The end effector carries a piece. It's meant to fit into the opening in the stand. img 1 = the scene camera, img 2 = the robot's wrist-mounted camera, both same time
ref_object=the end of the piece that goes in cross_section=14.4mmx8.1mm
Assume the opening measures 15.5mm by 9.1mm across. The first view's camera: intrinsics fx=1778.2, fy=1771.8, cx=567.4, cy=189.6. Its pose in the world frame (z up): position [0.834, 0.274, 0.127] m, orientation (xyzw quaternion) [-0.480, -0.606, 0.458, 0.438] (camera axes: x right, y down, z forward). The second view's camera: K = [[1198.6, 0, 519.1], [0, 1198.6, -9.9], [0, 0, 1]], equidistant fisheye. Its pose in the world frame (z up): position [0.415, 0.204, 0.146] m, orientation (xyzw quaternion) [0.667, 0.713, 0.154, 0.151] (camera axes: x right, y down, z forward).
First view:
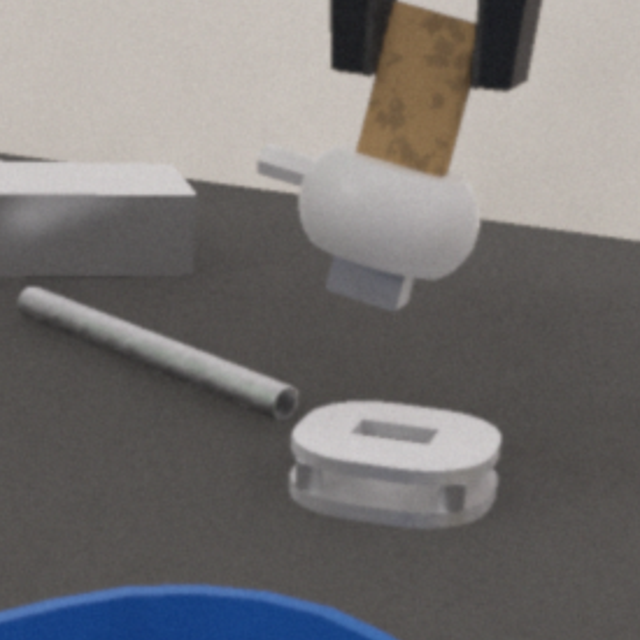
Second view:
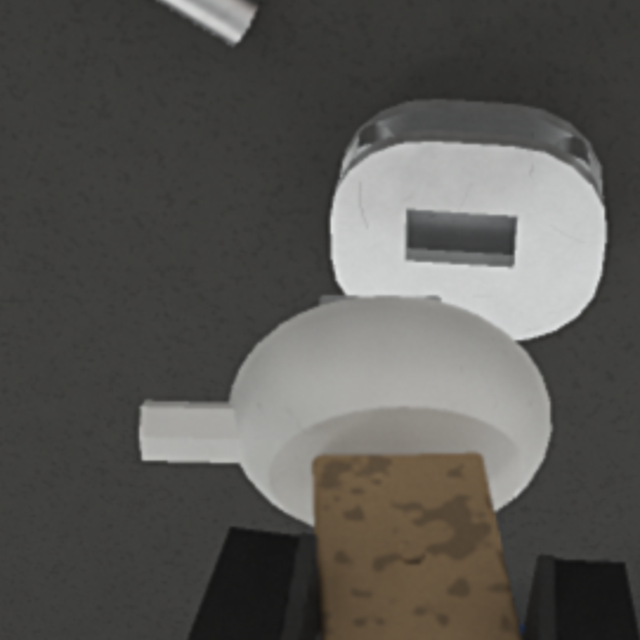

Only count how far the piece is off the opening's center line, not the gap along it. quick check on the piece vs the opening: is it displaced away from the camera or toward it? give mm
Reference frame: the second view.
toward the camera, 4.2 mm
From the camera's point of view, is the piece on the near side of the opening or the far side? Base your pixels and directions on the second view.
The near side.
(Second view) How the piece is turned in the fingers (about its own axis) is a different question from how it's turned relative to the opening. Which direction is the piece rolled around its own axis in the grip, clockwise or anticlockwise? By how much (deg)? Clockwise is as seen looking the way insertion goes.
0°
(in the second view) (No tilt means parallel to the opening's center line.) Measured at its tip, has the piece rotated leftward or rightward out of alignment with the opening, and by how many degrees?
Leftward, 9°
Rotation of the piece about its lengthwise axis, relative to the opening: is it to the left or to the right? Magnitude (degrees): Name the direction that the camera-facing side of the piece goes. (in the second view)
2° right
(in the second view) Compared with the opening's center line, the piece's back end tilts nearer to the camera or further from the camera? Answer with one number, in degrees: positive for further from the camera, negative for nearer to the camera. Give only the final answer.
-5
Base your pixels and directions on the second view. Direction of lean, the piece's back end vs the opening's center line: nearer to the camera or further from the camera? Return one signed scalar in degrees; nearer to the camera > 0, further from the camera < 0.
5
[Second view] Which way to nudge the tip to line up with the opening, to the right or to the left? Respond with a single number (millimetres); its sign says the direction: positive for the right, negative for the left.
9.2
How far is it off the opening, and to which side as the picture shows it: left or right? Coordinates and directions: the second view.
9.2 mm to the left
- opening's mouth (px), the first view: (395, 431)
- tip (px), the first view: (366, 297)
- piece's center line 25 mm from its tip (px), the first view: (398, 174)
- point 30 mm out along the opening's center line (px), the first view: (406, 281)
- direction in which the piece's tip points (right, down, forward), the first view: [-0.27, 0.95, 0.15]
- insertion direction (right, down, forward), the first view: [-0.09, 0.98, 0.20]
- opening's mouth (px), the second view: (460, 239)
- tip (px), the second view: (379, 321)
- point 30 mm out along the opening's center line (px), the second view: (448, 387)
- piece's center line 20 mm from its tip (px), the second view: (391, 431)
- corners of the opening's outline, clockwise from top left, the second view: (405, 208), (518, 216), (513, 267), (404, 260)
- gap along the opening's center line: 24.3 mm
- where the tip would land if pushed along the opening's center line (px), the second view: (397, 206)
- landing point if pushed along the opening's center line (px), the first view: (357, 417)
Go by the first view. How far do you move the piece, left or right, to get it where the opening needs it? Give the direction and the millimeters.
7.4 mm right
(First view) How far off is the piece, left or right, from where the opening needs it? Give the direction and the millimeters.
7.4 mm left
